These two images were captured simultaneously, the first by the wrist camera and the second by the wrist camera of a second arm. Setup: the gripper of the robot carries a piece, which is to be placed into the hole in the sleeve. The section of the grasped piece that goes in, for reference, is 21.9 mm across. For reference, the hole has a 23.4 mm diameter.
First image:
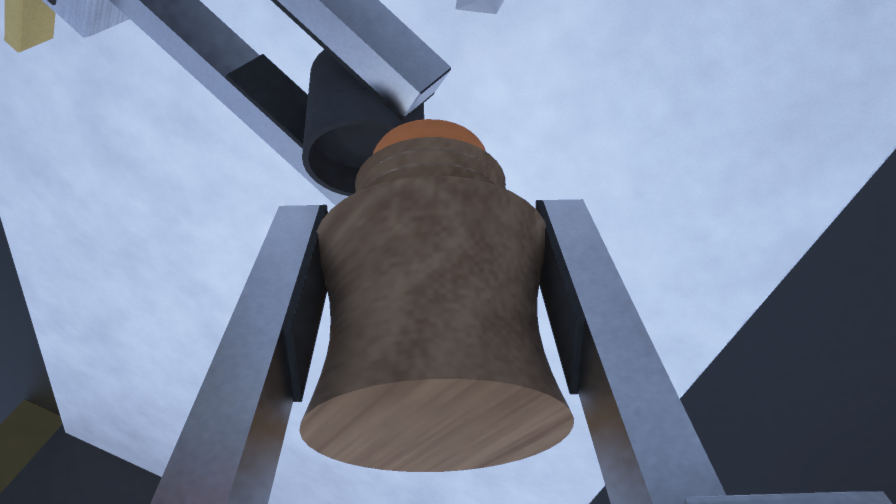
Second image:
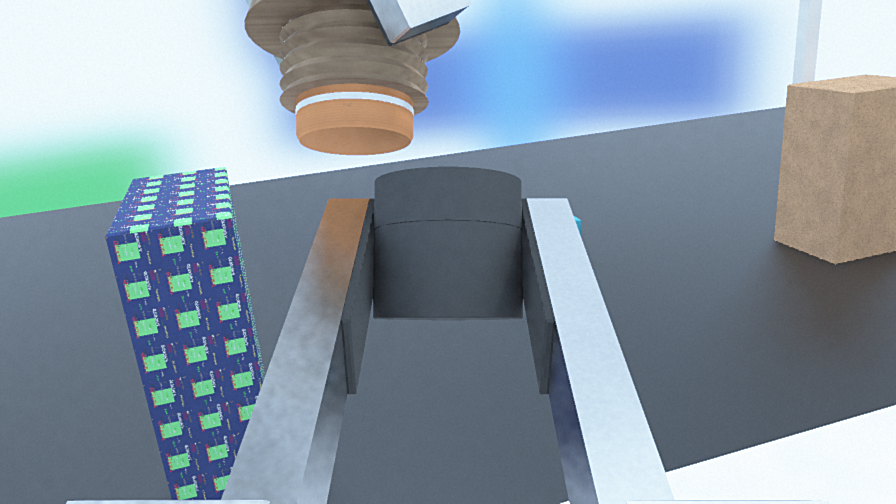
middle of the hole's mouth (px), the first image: [364, 161]
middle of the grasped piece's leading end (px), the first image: [429, 157]
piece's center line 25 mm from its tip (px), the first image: [432, 268]
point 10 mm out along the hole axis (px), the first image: [362, 200]
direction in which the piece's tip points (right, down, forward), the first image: [-0.04, -0.84, 0.55]
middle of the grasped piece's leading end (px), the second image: [355, 142]
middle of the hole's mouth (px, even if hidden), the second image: [448, 183]
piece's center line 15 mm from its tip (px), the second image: [354, 65]
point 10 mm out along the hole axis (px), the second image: [448, 128]
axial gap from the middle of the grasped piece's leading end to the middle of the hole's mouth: 0.0093 m
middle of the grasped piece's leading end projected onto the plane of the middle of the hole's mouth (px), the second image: [354, 190]
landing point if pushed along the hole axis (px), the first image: [428, 121]
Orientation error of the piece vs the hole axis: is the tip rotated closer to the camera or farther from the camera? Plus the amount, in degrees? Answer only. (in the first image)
1° farther
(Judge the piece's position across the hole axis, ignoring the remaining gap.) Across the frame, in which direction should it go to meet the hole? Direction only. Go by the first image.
left
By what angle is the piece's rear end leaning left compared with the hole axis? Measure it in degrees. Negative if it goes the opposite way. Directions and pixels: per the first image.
0
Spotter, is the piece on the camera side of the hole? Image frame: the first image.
Yes
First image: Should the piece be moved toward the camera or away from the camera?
away from the camera
